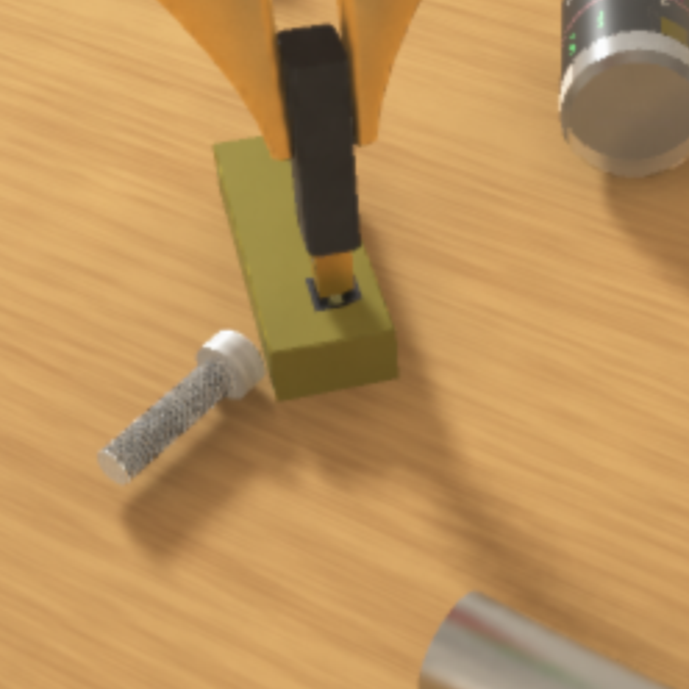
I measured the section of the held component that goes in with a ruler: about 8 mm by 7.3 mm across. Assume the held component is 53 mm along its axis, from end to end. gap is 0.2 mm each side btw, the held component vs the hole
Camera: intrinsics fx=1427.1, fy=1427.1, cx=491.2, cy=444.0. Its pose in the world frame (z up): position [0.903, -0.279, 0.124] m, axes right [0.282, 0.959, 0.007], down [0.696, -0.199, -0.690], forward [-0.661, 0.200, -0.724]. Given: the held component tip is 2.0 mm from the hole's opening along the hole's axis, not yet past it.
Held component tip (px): (333, 283)
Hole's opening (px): (334, 290)
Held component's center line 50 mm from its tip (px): (313, 60)
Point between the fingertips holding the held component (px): (323, 144)
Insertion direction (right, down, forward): [-0.01, 0.69, 0.72]
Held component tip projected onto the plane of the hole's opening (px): (334, 290)
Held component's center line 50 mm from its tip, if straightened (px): (312, 60)
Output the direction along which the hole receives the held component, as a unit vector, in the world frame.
[0.00, 0.00, -1.00]
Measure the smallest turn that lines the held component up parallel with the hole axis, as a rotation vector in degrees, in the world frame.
[0, 0, 0]
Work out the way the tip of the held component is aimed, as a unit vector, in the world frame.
[0.00, 0.00, -1.00]
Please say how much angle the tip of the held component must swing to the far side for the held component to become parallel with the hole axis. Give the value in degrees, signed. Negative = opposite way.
0
